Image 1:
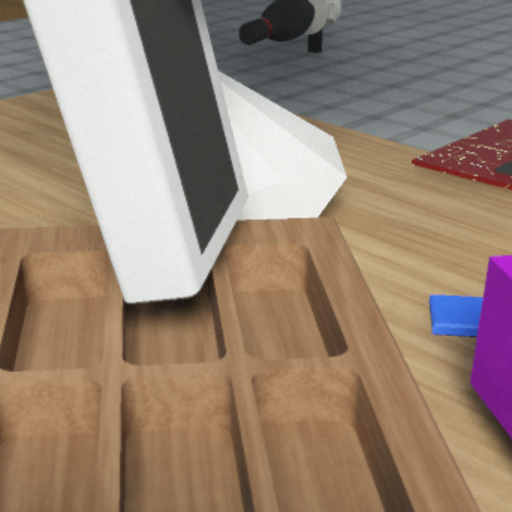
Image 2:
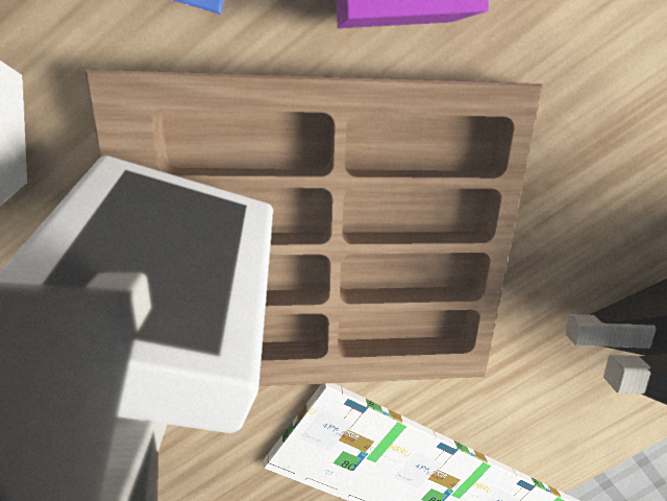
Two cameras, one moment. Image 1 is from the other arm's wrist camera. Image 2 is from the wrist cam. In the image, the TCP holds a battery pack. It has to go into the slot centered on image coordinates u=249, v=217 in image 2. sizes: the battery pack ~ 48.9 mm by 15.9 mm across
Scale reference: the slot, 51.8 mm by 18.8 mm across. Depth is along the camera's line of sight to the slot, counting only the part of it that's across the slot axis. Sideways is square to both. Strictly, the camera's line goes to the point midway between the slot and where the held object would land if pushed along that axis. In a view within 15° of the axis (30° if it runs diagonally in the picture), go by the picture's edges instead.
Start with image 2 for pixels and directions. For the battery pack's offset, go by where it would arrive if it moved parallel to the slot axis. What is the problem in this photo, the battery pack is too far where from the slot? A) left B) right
A
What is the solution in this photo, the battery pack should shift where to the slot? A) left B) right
B
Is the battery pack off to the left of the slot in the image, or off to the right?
It's off to the left.
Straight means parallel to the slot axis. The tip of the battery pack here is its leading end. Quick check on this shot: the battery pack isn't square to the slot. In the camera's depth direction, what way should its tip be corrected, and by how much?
Away from the camera, 12.5°
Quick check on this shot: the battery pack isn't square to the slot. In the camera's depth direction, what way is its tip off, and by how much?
Toward the camera, 12.5°
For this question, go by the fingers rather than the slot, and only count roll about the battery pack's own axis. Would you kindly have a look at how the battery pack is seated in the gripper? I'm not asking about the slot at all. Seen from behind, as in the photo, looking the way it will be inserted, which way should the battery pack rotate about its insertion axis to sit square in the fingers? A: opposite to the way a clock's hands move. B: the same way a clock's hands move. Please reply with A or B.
A
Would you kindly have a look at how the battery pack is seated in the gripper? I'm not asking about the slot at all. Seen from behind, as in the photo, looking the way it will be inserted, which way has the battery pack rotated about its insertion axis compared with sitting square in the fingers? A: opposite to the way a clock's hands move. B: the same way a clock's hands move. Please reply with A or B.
B
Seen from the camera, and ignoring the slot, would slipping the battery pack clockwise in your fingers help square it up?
No
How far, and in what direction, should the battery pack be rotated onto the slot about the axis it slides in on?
18.7 degrees counterclockwise
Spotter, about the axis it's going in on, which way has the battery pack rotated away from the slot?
Clockwise
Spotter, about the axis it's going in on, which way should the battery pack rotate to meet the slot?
Counterclockwise
